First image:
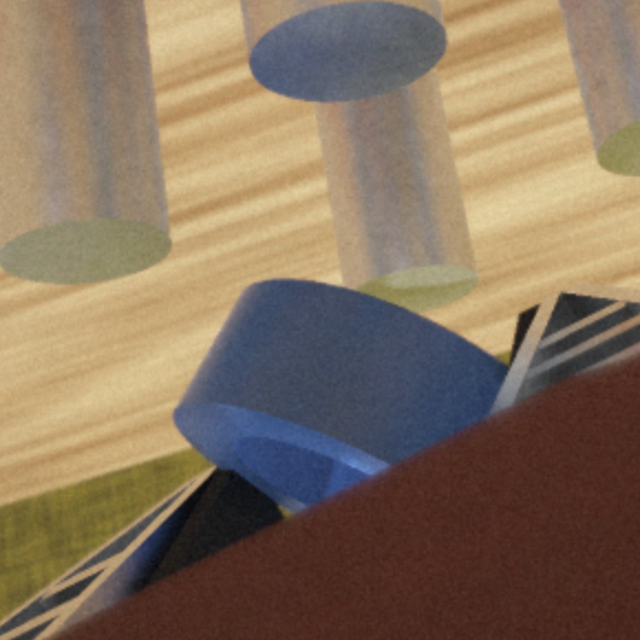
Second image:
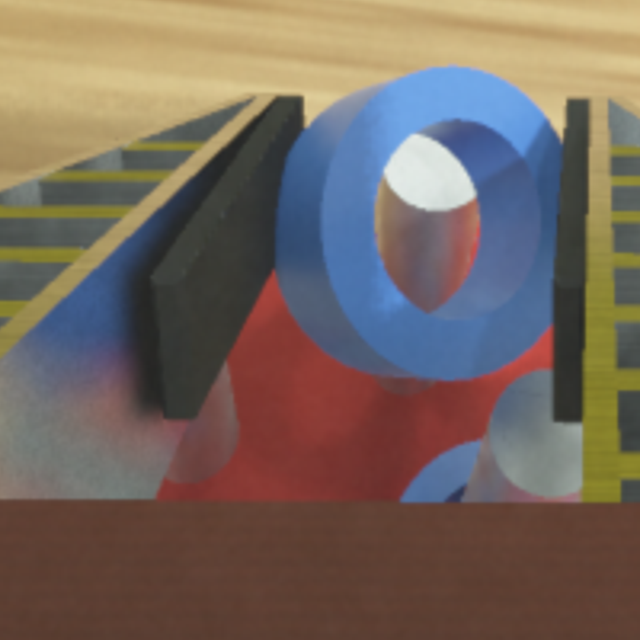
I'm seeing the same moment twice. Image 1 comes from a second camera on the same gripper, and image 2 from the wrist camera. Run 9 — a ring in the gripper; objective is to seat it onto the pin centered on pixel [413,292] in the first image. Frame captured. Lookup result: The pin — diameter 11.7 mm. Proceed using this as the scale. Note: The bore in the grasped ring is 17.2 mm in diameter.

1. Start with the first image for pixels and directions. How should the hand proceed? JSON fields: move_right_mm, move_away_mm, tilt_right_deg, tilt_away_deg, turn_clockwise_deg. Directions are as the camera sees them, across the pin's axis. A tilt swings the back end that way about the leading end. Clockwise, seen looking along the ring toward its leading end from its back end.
{"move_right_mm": 2.0, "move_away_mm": 13.1, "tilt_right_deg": 34, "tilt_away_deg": 6, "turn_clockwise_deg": 0}
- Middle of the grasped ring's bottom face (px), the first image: [401, 372]
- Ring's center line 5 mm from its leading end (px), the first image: [372, 431]
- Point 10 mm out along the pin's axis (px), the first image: [432, 401]
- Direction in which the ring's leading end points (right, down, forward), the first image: [0.35, -0.80, 0.48]
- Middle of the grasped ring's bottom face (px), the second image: [403, 224]
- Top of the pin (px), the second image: [437, 160]
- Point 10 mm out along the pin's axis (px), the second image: [445, 113]
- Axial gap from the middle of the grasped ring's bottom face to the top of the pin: 1.1 cm
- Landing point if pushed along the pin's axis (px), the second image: [397, 271]
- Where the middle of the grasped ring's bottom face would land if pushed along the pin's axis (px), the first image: [378, 241]

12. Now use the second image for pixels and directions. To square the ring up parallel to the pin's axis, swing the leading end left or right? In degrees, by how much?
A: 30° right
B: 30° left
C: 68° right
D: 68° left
A

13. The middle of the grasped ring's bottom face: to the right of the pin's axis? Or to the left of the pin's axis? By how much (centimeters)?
Left, 0.3 cm

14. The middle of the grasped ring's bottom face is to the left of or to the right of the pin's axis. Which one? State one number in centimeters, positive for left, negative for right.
0.3
